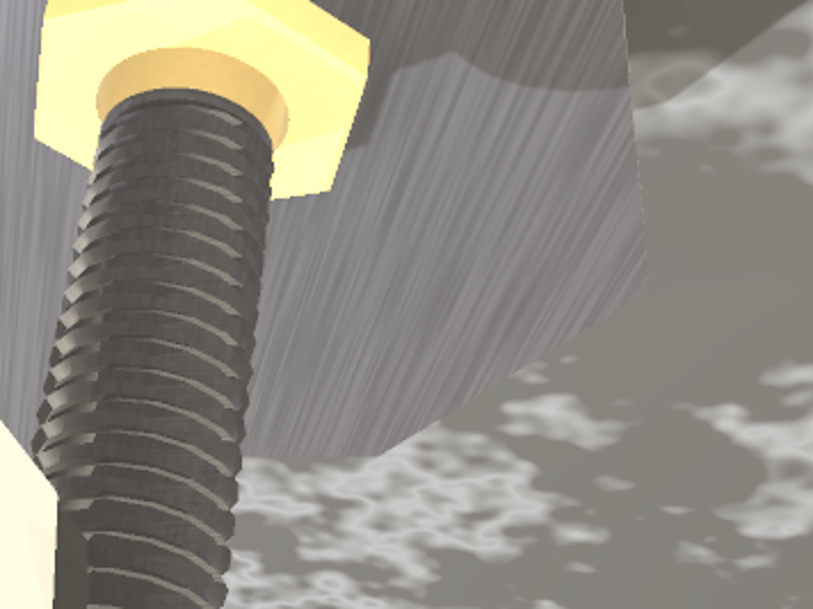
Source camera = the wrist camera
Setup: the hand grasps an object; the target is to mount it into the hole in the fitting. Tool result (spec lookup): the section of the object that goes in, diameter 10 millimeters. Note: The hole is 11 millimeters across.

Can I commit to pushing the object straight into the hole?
Yes. It's lined up and straight, so guide it straight in.
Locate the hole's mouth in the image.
(191, 113)
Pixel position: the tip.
(186, 142)
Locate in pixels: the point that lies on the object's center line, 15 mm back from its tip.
(148, 378)
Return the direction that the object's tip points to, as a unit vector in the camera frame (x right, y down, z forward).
[0.16, -0.73, 0.66]
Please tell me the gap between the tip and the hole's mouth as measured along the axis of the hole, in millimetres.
2
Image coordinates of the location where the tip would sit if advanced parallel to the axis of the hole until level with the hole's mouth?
(191, 111)
